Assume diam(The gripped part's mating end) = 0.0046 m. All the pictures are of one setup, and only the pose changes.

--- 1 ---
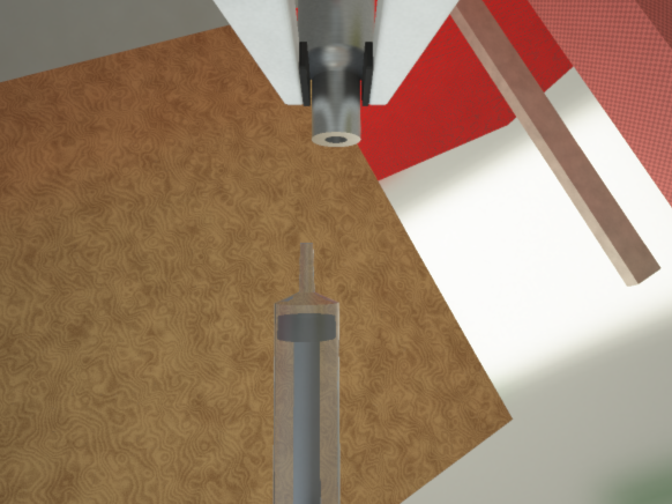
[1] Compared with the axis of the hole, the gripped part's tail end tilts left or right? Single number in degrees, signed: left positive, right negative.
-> 0
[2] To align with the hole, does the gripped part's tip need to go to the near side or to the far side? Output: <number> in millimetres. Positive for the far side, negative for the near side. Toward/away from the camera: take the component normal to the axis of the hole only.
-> -22.3
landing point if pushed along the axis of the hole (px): (307, 162)
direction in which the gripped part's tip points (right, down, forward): [-0.01, -1.00, 0.09]
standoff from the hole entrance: 23.9 mm

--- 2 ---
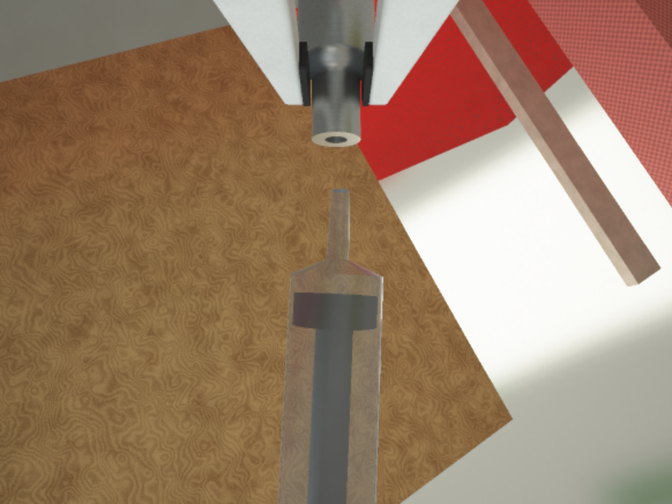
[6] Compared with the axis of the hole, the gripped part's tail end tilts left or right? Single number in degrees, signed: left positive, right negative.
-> +3
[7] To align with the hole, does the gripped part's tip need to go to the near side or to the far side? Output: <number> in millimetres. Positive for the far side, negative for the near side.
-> +18.0
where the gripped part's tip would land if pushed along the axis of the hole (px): (340, 113)
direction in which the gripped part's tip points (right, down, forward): [0.04, -0.99, 0.12]
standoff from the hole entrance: 16.3 mm

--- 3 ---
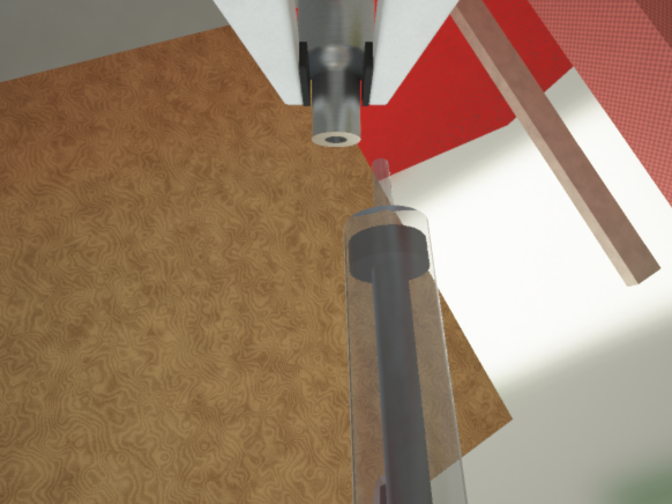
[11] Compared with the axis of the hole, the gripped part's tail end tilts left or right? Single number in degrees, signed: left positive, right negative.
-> -2
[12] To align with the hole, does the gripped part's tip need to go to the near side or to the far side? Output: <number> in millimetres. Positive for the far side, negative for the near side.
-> +4.4
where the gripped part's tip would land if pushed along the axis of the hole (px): (379, 133)
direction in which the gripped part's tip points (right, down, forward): [-0.02, -0.88, 0.48]
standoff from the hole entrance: 7.2 mm

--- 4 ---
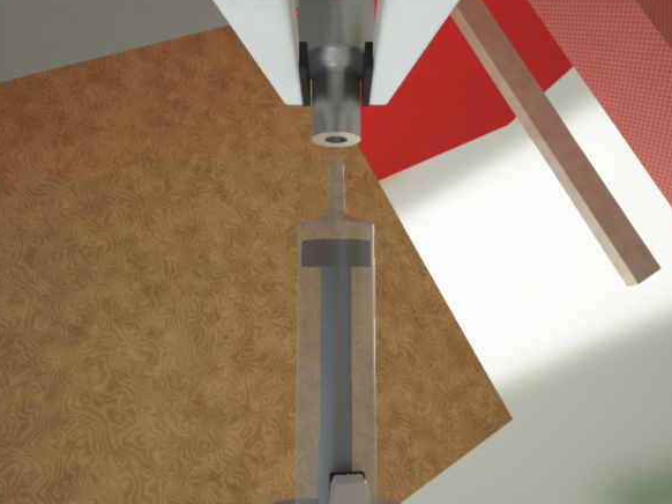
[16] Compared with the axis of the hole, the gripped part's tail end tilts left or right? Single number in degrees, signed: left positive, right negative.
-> 0
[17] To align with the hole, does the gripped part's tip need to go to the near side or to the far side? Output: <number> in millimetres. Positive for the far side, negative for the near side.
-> 0.0
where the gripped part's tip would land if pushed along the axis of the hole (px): (336, 139)
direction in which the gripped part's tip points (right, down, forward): [0.00, -0.99, 0.11]
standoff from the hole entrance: 4.3 mm

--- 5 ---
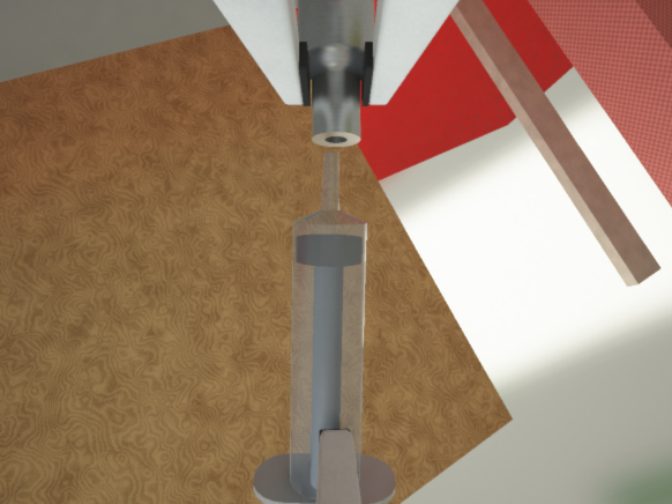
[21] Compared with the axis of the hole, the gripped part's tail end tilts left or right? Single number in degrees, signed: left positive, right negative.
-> +1
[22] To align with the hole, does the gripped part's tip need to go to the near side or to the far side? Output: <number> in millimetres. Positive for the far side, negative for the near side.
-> +0.2
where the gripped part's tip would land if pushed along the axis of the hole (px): (331, 139)
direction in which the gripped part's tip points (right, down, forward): [0.02, -1.00, -0.08]
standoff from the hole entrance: 3.3 mm

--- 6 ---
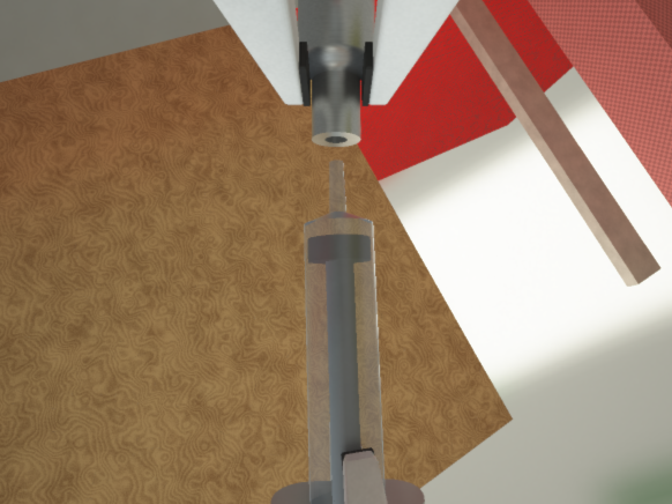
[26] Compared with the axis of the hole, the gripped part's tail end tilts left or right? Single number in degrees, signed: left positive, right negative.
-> -2
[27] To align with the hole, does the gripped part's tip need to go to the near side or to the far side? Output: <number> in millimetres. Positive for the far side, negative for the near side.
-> -11.1
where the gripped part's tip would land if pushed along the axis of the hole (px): (336, 152)
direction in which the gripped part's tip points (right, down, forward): [-0.03, -0.99, 0.16]
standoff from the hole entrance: 2.7 mm
